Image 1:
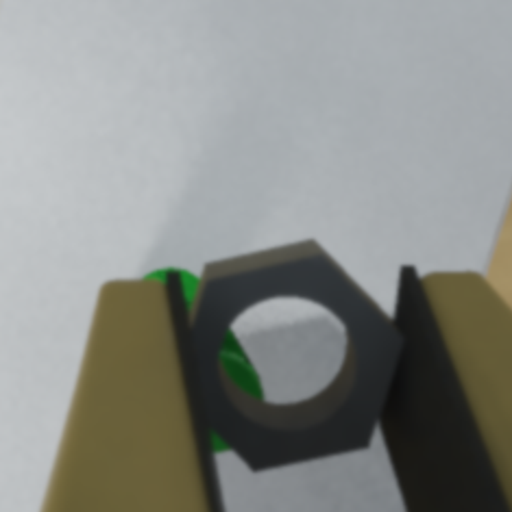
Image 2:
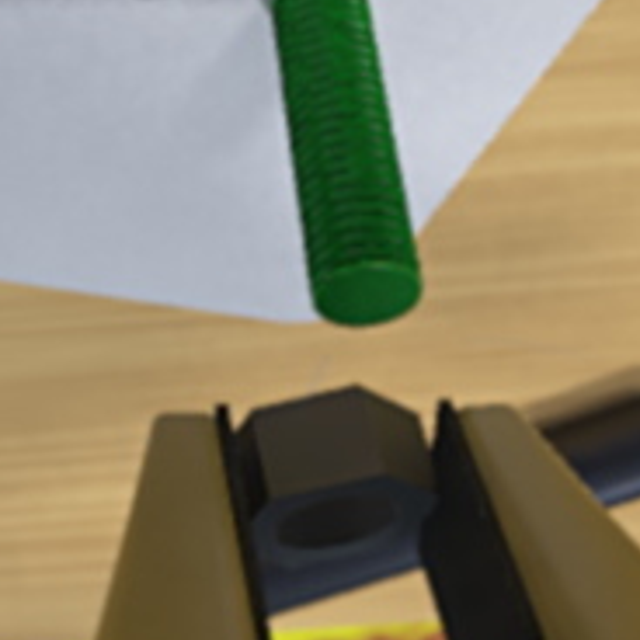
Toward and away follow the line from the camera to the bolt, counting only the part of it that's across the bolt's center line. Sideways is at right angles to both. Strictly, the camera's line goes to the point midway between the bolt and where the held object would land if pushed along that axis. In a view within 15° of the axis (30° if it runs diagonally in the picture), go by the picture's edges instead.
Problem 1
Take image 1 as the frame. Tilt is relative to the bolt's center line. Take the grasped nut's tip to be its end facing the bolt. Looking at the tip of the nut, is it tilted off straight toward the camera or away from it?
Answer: Away
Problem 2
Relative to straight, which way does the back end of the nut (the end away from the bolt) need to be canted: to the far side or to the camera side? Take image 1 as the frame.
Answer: Far side
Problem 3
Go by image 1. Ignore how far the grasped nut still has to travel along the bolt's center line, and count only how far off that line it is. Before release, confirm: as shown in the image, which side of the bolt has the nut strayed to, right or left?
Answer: Right
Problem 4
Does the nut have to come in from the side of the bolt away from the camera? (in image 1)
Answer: No
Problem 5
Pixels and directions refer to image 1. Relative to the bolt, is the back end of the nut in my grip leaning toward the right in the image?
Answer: No
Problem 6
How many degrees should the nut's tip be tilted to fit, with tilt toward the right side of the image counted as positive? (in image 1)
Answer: -5°
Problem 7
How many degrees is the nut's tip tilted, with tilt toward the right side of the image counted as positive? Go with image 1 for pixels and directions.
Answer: 5°
